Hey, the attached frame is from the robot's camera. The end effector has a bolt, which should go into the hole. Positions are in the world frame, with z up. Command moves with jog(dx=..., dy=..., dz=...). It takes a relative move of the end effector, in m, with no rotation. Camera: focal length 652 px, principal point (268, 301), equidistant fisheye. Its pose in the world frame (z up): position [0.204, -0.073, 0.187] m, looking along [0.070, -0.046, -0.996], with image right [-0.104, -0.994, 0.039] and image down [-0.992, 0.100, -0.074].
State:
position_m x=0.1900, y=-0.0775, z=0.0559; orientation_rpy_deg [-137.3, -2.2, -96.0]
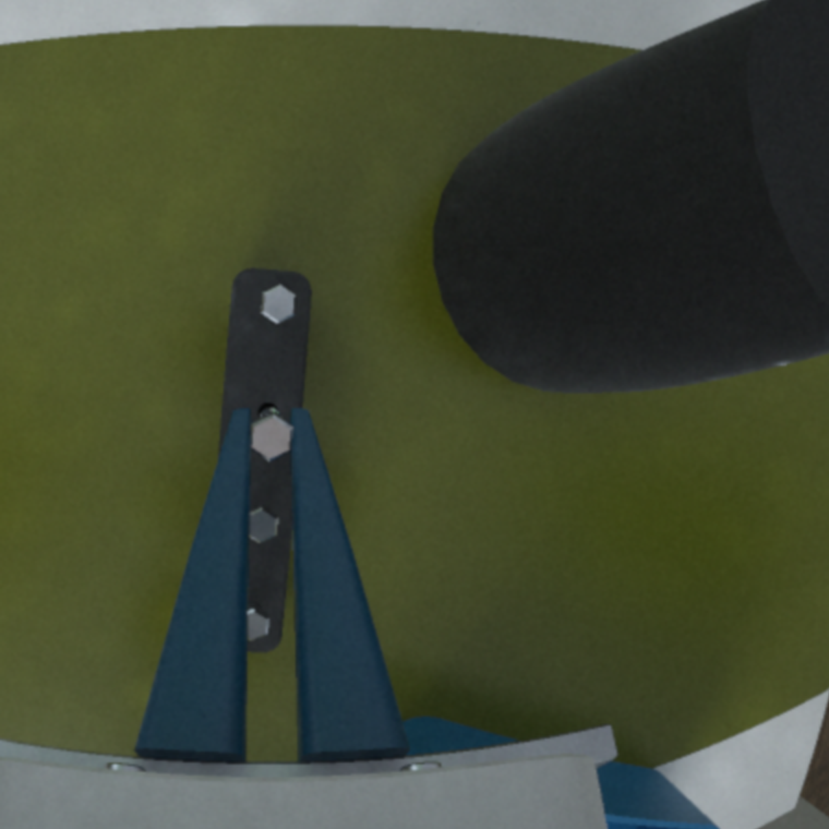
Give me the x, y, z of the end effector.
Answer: x=0.1900, y=-0.0775, z=0.0559
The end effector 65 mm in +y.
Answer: jog(dx=0.0000, dy=0.0650, dz=0.0000)
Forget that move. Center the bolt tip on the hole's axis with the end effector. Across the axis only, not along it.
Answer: jog(dx=-0.0001, dy=0.0000, dz=0.0000)
